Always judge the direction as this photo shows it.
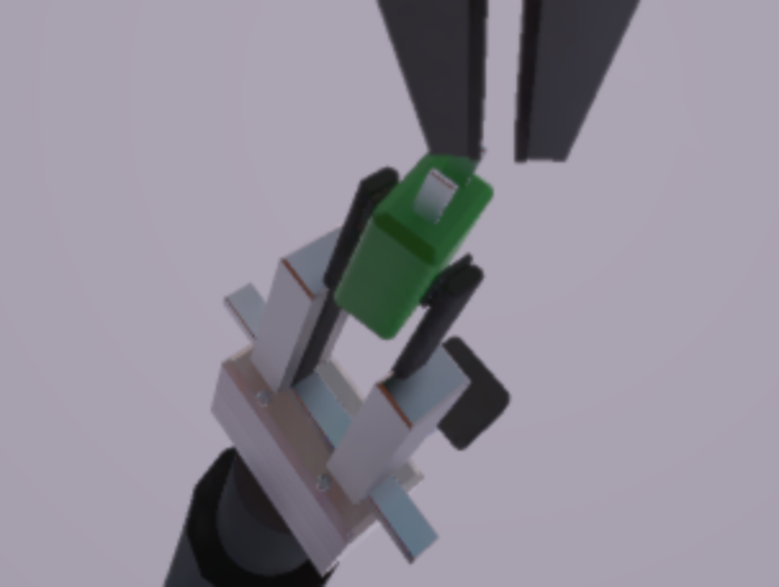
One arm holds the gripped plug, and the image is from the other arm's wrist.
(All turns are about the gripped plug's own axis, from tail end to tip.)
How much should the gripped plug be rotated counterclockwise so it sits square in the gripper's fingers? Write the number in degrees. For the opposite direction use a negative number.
-15.6
